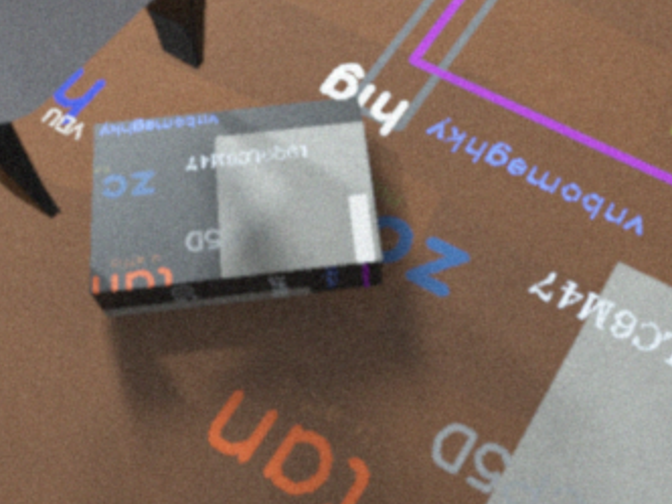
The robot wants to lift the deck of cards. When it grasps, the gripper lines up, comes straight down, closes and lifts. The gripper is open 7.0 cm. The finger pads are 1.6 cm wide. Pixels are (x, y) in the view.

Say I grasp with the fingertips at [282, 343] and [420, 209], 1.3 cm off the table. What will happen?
A finger catches its edge, and pushes it aside.
